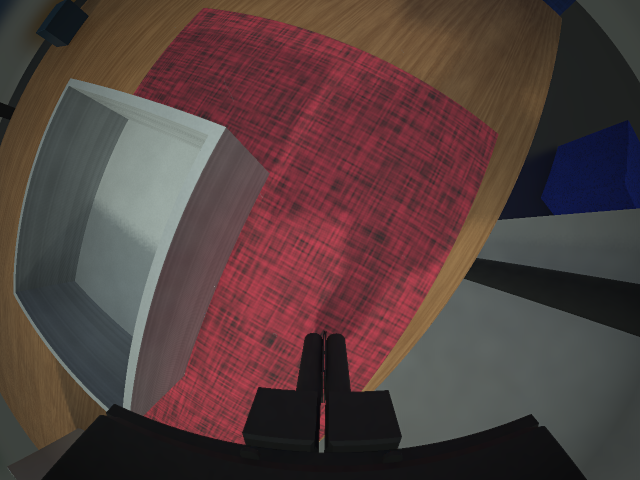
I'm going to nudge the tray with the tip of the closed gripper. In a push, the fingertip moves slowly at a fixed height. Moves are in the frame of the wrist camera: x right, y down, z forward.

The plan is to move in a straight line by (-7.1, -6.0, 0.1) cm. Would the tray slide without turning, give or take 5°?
No

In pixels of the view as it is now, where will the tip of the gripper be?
(183, 219)
